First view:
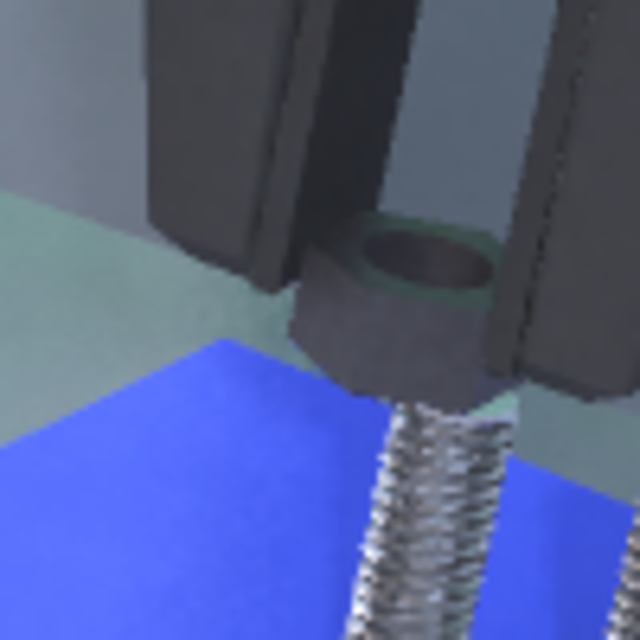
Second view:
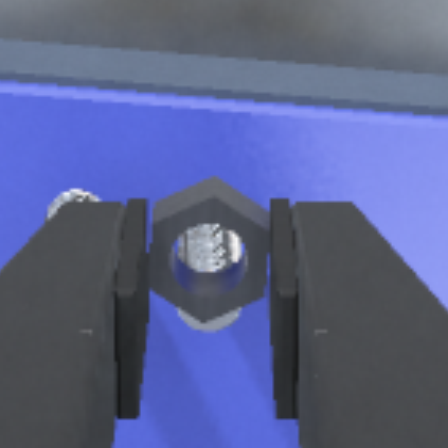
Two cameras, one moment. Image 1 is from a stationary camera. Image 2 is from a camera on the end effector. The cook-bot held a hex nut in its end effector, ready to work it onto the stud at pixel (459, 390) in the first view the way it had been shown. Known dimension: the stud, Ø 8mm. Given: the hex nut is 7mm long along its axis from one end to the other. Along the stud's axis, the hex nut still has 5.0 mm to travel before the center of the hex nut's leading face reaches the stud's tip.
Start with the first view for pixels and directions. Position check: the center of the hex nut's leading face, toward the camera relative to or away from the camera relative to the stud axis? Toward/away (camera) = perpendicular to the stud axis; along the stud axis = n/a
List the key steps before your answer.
The first view: leading end at (406, 363), stud at (459, 390)
The second view: leading end at (209, 237), stud at (208, 302)
Let g be the gap along the axis, d the offset away from the first view's camera, and s the offset to the right in the first view
s ≈ -3.5 mm
In the first view it looks 0.9 mm out along the axis: 0.92 g + 0.39 d = 0.9
In the second view it looks -7.2 mm out along the axis: 0.4 g + 0.85 d + 0.33 s = -7.2
Solving: g = 5.0 mm, d = -9.5 mm
=> Toward
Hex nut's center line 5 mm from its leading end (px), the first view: (422, 287)
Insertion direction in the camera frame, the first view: [-0.18, 0.92, 0.33]
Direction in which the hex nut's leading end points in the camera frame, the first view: [-0.18, 0.92, 0.33]
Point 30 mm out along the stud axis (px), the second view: (206, 425)
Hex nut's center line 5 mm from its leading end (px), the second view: (208, 254)
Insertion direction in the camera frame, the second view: [0.00, -0.34, 0.94]
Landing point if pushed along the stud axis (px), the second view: (209, 221)
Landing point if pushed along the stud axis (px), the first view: (391, 438)
